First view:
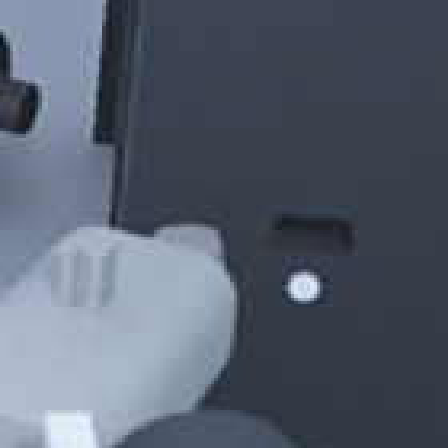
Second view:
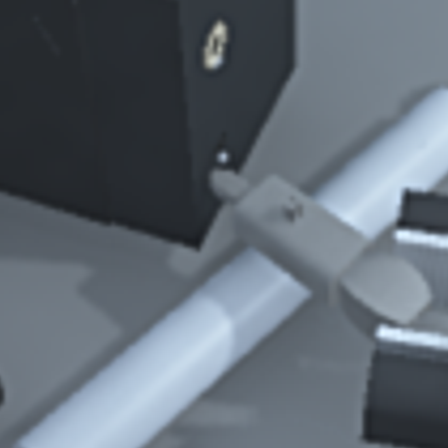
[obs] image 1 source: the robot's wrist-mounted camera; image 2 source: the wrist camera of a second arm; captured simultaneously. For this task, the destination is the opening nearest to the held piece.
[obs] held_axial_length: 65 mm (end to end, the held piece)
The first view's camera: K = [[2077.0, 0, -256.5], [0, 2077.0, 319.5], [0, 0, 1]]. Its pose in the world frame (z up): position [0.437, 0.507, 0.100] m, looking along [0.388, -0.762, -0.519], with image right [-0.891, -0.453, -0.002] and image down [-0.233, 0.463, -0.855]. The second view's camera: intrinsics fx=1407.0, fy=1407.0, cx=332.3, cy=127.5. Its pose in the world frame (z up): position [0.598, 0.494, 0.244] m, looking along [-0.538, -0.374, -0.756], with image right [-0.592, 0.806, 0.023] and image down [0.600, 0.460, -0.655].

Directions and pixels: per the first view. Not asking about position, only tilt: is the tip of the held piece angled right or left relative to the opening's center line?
Right
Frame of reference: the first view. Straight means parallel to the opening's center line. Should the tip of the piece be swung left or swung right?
It should be swung left.
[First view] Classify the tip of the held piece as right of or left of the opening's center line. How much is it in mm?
Left, 7.6 mm
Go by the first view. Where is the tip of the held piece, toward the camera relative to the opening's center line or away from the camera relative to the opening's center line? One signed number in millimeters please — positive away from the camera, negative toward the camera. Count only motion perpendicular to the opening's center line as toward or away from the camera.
-1.5
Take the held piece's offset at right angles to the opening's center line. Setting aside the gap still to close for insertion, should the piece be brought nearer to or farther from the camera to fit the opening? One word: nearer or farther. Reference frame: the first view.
farther
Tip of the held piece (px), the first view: (202, 233)
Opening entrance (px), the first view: (311, 234)
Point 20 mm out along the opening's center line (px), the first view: (326, 382)
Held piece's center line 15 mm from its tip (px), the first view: (121, 325)
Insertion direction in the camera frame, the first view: [0.18, -0.51, 0.84]
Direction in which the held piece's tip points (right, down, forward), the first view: [0.52, -0.44, 0.73]
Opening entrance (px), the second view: (221, 144)
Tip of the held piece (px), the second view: (213, 173)
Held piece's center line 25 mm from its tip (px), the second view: (307, 241)
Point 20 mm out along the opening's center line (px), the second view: (314, 171)
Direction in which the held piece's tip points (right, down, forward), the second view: [-0.75, -0.51, 0.42]
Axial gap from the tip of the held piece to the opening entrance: 1.5 mm
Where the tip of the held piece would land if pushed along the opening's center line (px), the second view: (205, 171)
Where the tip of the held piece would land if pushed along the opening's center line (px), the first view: (202, 223)
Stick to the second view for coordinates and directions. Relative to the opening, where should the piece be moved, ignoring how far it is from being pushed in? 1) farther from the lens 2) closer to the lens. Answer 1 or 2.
1
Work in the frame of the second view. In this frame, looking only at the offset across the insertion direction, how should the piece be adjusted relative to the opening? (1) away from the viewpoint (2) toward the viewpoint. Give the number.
1
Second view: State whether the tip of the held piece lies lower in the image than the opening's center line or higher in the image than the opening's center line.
Lower
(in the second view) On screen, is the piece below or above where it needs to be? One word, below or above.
below
